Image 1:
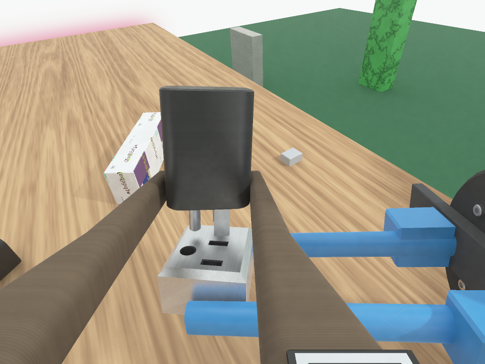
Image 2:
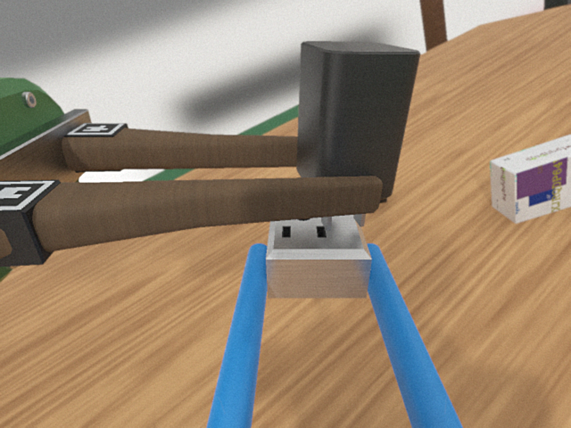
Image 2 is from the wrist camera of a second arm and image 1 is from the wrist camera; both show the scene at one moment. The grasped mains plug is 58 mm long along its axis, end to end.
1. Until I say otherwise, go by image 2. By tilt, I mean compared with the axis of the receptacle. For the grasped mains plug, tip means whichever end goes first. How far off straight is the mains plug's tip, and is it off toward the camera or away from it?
2°, away from the camera
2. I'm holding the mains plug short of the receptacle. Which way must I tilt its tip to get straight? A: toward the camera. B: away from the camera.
A
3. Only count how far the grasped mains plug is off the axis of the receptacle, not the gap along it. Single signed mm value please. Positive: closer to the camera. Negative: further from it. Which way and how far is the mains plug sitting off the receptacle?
-1
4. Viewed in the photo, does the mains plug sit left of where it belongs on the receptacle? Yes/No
No
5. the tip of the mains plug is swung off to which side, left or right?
left
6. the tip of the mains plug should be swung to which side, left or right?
right
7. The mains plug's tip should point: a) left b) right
b
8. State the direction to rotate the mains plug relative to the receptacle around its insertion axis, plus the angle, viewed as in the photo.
clockwise, 14°
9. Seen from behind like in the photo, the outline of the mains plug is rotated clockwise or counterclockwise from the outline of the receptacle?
counterclockwise
